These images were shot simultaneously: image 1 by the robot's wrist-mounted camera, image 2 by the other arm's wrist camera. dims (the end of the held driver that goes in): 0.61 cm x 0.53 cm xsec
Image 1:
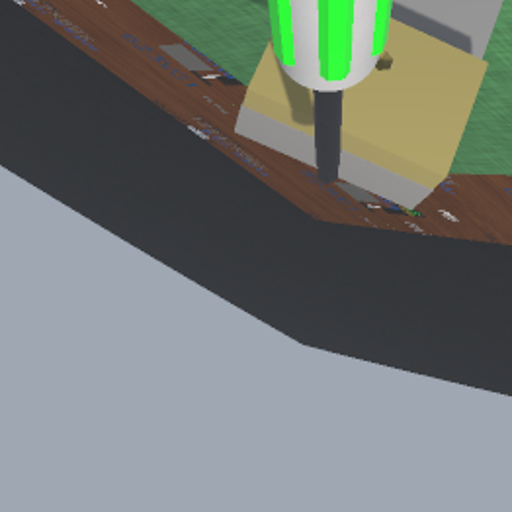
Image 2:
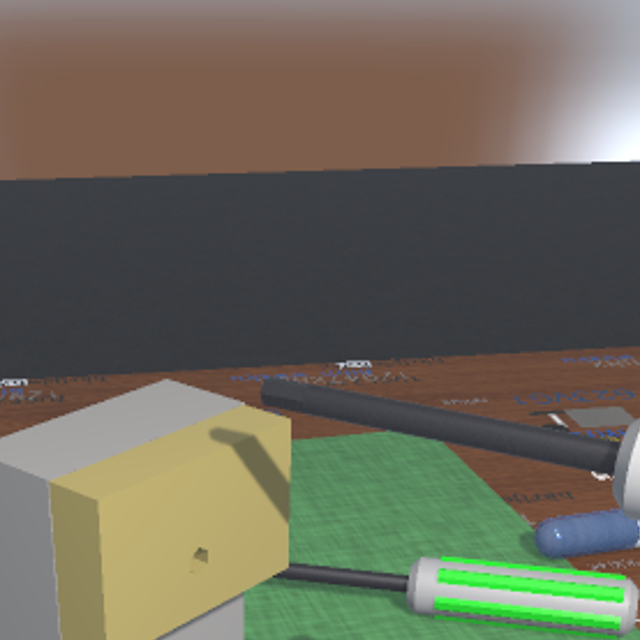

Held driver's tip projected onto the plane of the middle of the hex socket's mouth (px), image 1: (317, 188)
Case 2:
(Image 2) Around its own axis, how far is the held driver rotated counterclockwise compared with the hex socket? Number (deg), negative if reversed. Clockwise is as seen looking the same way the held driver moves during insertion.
22
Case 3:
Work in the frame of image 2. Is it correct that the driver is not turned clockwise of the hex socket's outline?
Yes
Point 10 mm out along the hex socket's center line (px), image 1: (390, 47)
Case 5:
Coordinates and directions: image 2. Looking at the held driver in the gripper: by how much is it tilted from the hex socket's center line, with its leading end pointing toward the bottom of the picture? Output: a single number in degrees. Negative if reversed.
6
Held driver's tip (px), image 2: (266, 390)
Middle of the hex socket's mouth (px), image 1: (382, 60)
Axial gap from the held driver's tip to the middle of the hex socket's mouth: 16.5 mm
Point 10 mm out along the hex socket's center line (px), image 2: (232, 574)
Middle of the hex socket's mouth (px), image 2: (199, 561)
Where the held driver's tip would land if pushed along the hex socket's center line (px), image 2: (206, 373)
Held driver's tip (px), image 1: (327, 173)
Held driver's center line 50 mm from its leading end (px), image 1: (327, 98)
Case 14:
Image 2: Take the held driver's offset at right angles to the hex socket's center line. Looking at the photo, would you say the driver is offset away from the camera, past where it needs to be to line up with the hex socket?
No
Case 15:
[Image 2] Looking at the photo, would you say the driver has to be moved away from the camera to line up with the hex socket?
Yes
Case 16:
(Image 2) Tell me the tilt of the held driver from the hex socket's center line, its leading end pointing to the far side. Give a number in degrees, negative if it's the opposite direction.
-9
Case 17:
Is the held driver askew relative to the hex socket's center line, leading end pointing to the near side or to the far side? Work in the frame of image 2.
Near side
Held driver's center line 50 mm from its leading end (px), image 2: (498, 436)
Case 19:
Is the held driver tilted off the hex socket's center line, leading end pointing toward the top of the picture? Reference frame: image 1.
No
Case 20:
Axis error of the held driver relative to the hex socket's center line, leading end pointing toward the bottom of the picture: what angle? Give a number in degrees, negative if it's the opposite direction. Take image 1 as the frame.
4
